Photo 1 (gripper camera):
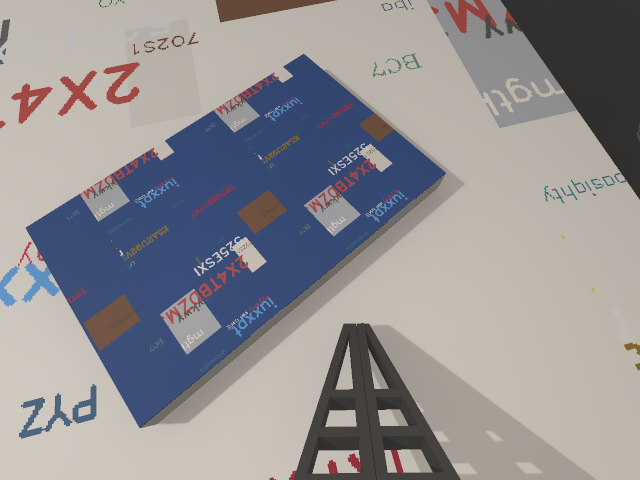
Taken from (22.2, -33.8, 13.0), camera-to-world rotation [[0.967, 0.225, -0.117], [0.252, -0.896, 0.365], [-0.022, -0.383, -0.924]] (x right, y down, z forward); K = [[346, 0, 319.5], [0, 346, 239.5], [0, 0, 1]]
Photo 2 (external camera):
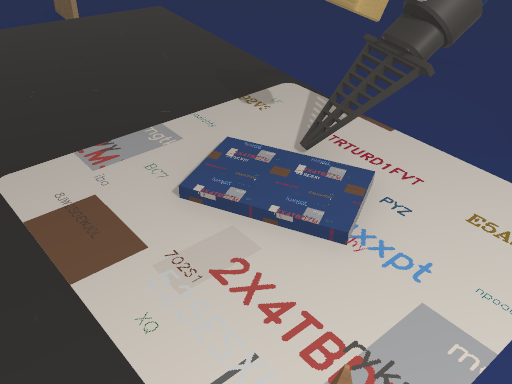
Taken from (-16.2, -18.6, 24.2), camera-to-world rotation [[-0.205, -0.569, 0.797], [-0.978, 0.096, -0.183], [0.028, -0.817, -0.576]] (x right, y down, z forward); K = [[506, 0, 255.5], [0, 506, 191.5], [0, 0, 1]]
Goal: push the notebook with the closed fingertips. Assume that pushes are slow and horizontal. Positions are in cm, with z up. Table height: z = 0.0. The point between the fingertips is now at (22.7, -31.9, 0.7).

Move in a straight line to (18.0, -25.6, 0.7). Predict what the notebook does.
It slides, and turns counterclockwise by about 30° (seen from above).

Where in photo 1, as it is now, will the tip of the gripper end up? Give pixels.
(281, 156)

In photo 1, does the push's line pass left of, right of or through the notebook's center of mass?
Right of it
